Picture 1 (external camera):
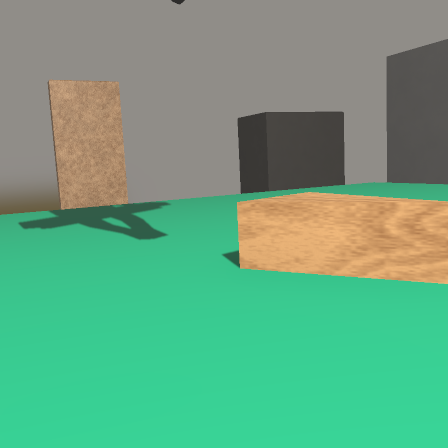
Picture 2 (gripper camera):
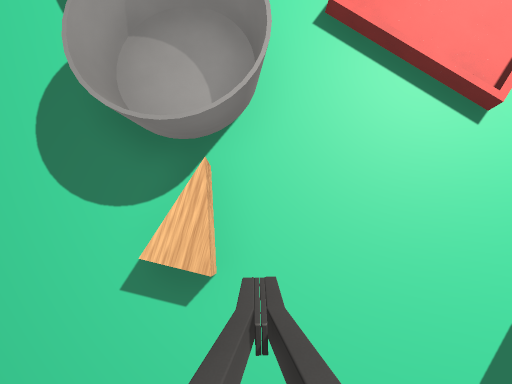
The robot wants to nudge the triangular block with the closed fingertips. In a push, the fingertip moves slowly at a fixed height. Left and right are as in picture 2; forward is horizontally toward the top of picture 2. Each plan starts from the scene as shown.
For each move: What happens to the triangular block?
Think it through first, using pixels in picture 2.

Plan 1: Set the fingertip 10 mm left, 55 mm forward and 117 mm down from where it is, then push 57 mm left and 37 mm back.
Center of mass: (189, 230)
Path: (247, 208) to (181, 251)
Looking along the push, its line passes 10 mm left of the center of mass.
Pushing on the left turns it clockwise.
Answer: It slides, and turns clockwise by about 30° (seen from above).

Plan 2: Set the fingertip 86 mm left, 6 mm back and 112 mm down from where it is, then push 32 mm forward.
Center of mass: (189, 230)
Path: (156, 279) to (158, 241)
Looking along the push, its line passes 28 mm left of the center of mass.
Pushing on the left turns it clockwise.
Answer: It slides, and turns clockwise by about 25° (seen from above).
